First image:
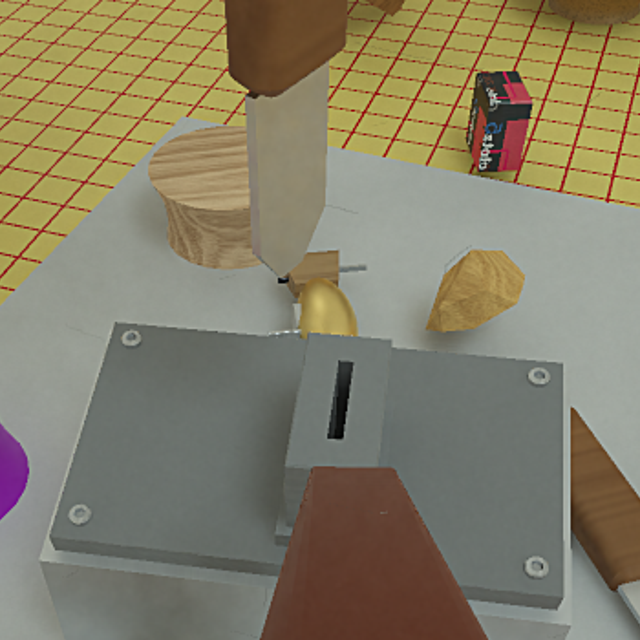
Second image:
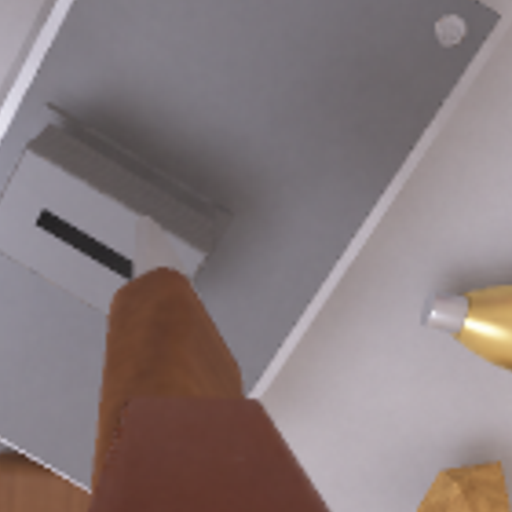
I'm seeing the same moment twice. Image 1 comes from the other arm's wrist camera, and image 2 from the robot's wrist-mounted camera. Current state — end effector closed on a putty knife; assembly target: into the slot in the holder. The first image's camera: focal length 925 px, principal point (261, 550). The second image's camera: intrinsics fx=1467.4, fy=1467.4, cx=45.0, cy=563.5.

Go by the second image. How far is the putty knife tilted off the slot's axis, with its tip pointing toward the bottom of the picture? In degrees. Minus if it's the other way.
-2
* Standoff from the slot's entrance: 20.8 mm
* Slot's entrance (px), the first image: (340, 399)
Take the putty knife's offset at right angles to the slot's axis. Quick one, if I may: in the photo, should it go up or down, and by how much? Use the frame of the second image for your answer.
Down, 4.3 mm
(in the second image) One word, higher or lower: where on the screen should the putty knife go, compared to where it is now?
lower
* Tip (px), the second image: (174, 256)
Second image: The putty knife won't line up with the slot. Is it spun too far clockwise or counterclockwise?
It's spun 30° too far clockwise.
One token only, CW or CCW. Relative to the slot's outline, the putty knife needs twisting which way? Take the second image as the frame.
CCW
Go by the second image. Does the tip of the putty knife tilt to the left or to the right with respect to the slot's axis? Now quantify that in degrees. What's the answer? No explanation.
5 degrees left
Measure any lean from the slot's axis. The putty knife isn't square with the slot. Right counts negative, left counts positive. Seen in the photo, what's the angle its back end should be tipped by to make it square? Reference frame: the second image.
5°
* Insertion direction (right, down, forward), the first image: [0.04, 0.49, 0.87]
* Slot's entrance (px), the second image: (90, 247)
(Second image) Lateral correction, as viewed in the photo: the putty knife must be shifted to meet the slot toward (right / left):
Left
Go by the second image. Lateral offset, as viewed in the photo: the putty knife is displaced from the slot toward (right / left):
Right
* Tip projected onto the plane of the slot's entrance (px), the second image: (186, 222)
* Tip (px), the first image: (289, 268)
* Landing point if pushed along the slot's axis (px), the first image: (291, 350)
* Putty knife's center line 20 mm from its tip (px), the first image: (289, 162)
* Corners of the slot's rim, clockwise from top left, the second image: (43, 208), (146, 269), (137, 285), (34, 224)
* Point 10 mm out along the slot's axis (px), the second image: (81, 263)
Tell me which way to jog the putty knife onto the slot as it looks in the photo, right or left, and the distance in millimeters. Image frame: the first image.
Right, 9.5 millimeters
